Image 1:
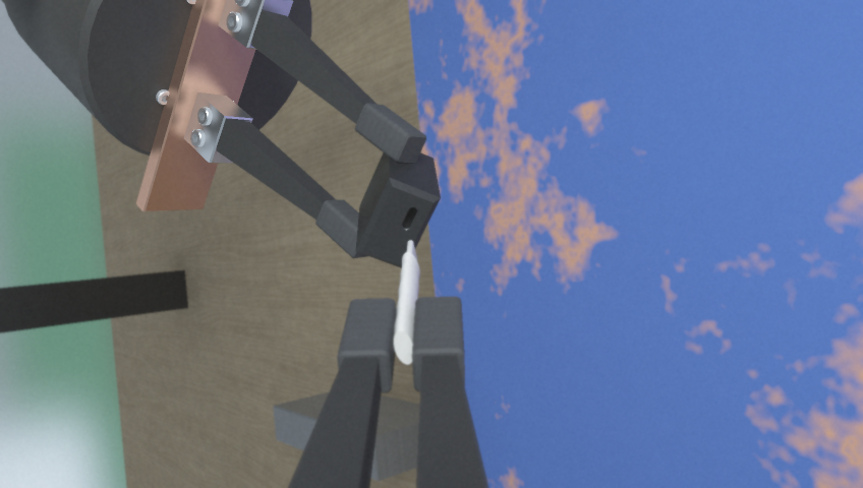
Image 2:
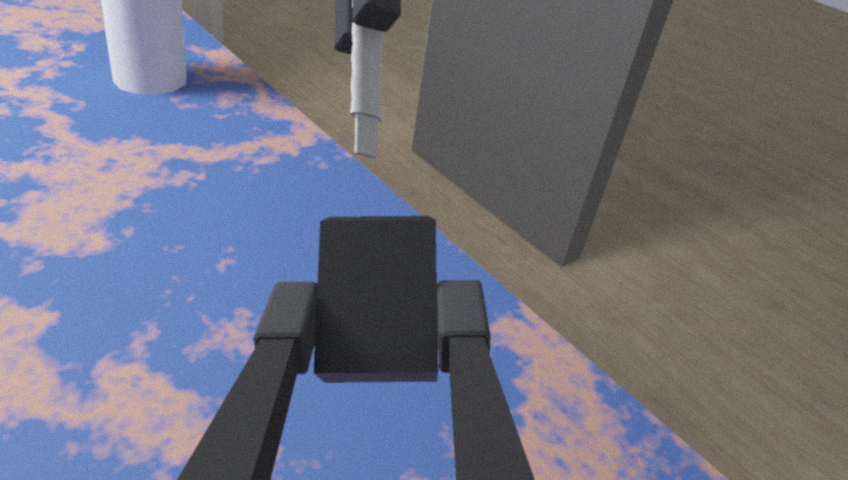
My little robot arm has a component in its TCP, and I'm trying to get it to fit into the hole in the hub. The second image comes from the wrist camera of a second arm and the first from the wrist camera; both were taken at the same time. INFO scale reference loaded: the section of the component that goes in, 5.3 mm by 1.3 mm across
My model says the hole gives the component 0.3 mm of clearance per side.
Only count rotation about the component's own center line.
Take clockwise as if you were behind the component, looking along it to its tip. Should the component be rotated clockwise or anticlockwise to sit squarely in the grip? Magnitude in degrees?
9 deg clockwise

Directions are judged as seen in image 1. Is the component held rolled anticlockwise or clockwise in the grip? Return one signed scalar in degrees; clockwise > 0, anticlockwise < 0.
-9

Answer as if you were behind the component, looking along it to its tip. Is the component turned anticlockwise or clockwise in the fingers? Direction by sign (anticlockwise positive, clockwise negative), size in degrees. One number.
9
